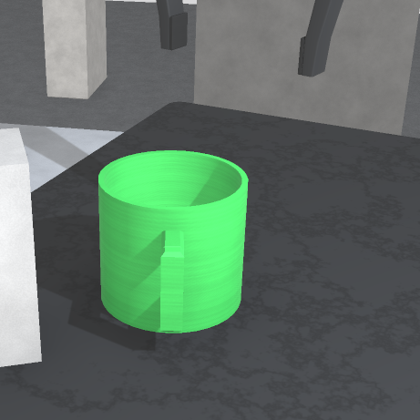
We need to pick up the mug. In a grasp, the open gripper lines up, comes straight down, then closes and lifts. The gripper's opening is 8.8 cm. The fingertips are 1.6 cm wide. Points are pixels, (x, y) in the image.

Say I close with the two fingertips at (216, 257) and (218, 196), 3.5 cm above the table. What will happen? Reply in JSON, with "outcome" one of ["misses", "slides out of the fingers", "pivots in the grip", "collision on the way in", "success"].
{"outcome": "collision on the way in"}
